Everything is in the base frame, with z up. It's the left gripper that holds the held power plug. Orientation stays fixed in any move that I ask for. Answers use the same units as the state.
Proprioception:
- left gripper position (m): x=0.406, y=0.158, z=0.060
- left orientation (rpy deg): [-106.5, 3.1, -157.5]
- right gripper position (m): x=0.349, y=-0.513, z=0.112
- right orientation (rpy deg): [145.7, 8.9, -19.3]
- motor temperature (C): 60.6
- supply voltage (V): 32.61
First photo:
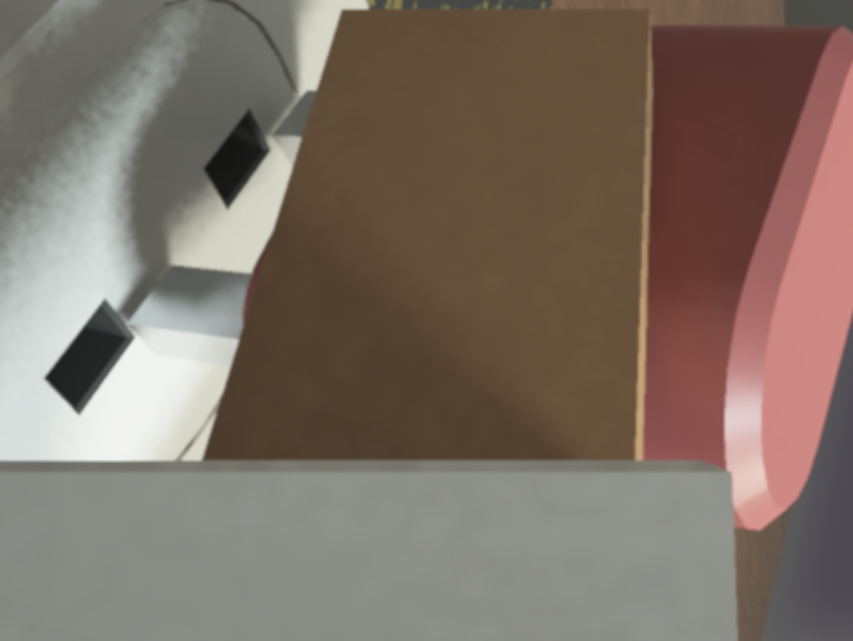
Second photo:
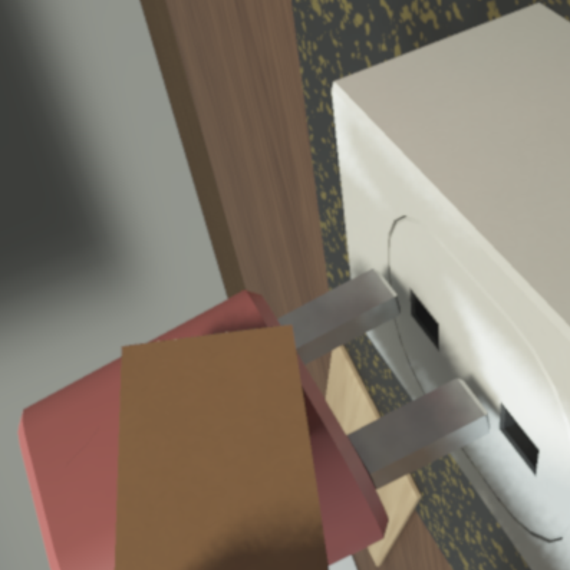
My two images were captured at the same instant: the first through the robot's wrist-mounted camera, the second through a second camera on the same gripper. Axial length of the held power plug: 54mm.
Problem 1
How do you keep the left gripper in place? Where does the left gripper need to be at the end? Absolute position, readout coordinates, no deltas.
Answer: x=0.406, y=0.158, z=0.060

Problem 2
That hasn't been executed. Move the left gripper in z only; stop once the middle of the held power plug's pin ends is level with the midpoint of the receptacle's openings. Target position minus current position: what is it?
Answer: x=0.000, y=0.000, z=-0.002
